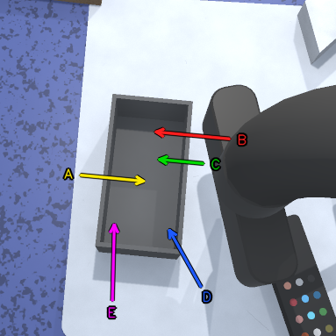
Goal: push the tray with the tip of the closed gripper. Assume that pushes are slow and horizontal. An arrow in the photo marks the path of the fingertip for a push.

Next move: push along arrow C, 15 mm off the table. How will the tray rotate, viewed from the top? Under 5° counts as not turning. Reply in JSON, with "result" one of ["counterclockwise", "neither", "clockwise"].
{"result": "counterclockwise"}
